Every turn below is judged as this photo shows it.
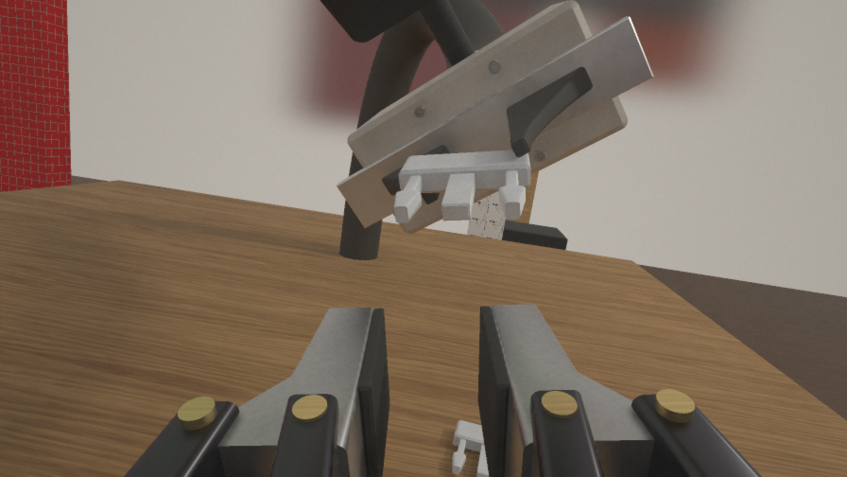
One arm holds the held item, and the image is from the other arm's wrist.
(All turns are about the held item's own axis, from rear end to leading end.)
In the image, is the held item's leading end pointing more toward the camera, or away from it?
Toward
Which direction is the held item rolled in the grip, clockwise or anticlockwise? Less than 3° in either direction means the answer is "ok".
Clockwise
